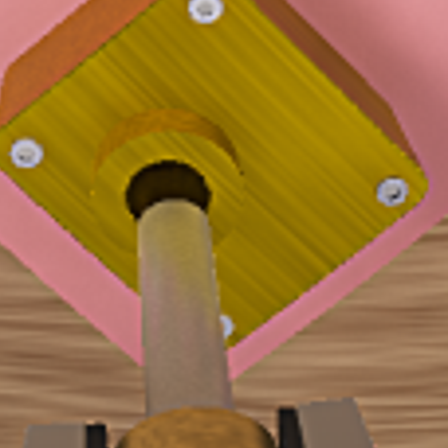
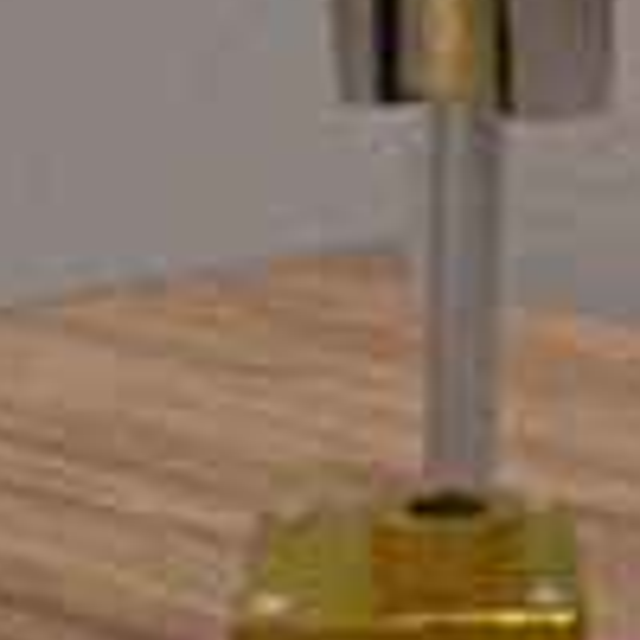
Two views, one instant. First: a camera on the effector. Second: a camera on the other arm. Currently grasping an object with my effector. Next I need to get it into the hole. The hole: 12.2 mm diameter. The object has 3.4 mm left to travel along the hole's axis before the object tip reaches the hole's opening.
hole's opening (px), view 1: [167, 197]
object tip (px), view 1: [173, 229]
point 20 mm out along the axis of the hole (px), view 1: [173, 262]
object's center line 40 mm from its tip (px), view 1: [188, 396]
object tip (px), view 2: [460, 475]
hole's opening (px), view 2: [447, 506]
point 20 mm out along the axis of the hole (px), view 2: [444, 364]
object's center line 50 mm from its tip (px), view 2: [468, 115]
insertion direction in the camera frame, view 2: [0.00, 0.98, 0.18]
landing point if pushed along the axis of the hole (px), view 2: [461, 499]
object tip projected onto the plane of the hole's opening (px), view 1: [172, 219]
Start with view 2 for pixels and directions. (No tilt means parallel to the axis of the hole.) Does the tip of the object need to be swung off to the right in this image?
Yes.
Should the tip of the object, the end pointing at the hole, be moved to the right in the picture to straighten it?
Yes
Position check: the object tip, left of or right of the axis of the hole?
right
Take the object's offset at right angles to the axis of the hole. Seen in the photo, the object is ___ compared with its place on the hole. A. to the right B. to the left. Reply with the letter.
A
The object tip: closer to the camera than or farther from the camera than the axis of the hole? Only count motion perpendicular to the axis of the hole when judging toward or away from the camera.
farther
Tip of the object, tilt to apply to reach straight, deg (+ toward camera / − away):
-3°
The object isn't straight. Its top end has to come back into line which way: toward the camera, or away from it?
toward
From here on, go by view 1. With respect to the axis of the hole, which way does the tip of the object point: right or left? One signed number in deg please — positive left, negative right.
0
